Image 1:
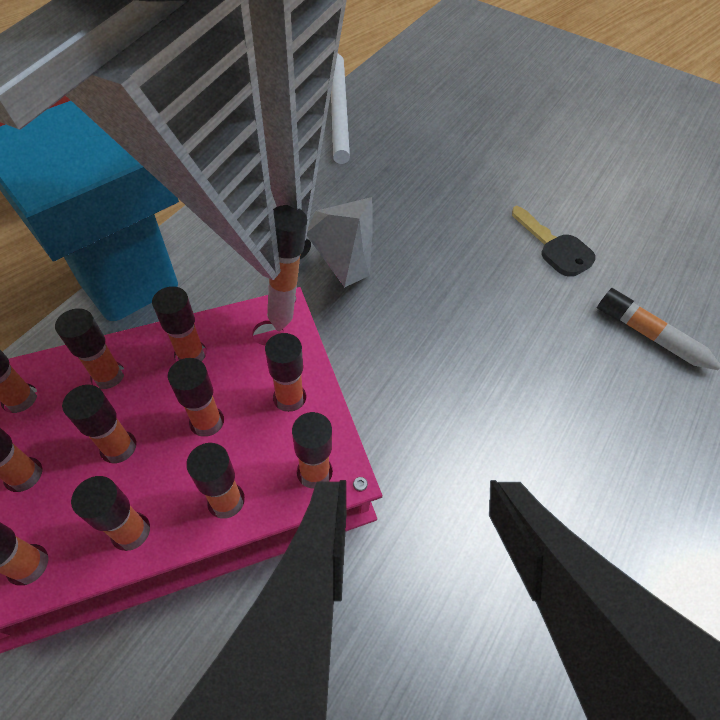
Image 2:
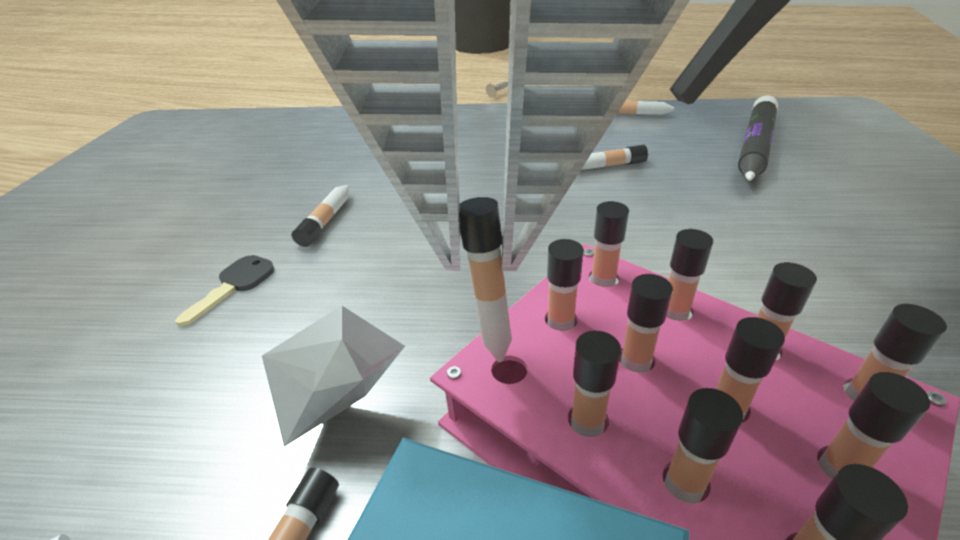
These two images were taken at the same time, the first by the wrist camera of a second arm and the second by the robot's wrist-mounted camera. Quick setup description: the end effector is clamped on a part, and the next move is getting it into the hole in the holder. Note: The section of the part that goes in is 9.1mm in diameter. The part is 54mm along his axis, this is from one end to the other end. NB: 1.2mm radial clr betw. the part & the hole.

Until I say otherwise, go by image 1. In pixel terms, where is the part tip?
(279, 328)
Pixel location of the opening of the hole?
(268, 332)
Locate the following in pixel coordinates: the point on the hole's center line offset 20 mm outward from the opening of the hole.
(262, 298)
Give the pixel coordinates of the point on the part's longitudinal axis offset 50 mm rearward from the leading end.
(287, 227)
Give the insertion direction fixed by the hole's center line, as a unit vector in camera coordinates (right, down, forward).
[-0.04, 0.54, 0.84]
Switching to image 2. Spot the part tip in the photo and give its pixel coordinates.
(500, 359)
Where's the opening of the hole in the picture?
(509, 369)
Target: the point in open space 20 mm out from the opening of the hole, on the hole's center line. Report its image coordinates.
(508, 323)
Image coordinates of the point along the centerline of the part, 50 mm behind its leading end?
(478, 218)
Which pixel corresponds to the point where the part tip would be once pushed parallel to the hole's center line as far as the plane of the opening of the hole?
(500, 362)
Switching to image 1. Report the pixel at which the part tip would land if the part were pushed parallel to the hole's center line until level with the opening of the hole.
(279, 330)
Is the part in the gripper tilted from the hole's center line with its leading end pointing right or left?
left
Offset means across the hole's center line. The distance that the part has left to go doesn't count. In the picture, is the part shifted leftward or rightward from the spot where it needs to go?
It's shifted rightward.
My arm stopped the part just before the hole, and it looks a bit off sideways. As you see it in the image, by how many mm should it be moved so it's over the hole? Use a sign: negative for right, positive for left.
+4 mm
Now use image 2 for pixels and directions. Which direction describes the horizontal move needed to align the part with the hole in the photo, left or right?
Right
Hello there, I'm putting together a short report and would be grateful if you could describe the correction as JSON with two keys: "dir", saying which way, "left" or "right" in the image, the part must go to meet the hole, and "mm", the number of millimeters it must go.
{"dir": "right", "mm": 3}
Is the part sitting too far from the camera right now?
Yes
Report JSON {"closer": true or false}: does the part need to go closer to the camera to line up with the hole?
{"closer": true}
